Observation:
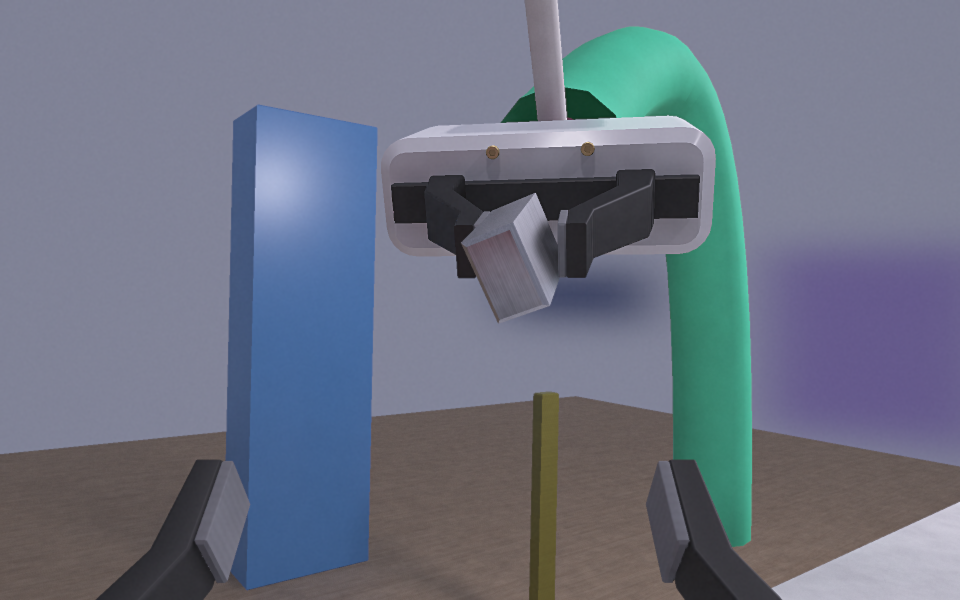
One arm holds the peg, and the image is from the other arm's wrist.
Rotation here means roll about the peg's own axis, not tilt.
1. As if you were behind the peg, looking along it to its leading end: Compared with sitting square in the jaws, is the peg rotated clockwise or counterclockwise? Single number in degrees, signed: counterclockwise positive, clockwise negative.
-22
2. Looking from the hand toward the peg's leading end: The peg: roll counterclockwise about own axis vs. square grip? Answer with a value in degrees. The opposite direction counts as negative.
-22
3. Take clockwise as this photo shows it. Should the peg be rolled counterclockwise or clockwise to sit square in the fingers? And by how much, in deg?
Clockwise, 22 deg
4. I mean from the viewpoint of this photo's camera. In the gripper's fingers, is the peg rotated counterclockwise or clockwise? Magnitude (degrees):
Counterclockwise, 22 deg
